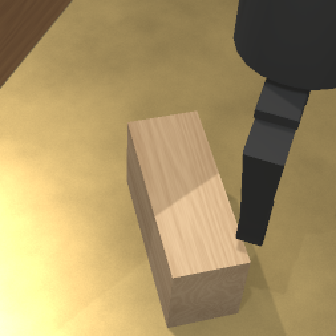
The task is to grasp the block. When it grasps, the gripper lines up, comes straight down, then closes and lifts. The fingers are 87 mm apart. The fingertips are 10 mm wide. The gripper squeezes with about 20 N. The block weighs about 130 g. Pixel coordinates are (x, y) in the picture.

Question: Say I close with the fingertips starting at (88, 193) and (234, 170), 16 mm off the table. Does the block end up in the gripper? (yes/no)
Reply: yes
